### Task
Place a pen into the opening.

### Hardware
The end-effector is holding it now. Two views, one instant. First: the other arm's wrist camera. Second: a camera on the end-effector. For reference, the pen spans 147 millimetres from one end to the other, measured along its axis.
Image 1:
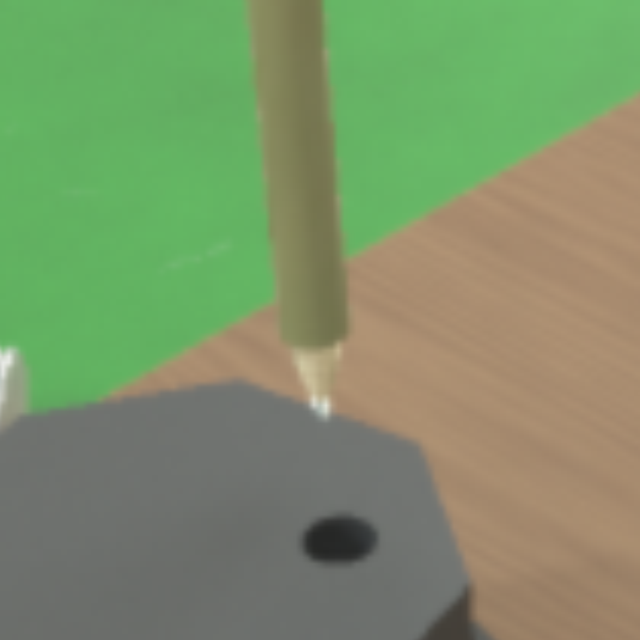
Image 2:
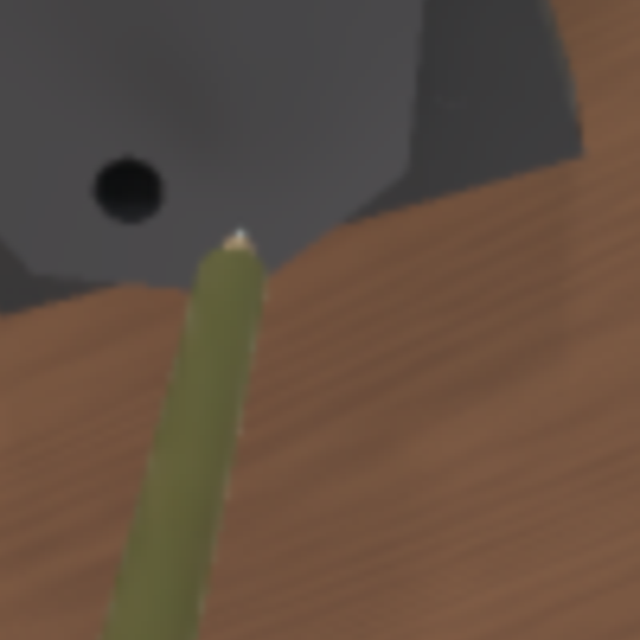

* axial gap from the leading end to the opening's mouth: 6 mm
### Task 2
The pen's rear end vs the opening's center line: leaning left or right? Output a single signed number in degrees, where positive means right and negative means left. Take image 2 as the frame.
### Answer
0
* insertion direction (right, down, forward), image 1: [0.01, 0.82, 0.58]
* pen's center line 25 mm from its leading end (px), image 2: (220, 329)
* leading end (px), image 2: (241, 234)
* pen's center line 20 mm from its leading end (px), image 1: (309, 271)
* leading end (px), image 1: (322, 416)
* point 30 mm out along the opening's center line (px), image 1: (323, 317)
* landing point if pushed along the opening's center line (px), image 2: (246, 212)
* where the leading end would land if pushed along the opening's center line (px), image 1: (326, 461)
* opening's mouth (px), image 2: (128, 190)
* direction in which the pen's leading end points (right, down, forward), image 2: [0.23, -0.28, 0.93]
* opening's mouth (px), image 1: (339, 540)
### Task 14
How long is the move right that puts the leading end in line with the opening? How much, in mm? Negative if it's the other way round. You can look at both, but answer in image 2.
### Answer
-14
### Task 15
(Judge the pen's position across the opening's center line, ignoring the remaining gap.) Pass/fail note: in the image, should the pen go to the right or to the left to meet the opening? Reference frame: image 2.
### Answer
To the left
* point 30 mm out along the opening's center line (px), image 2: (92, 302)
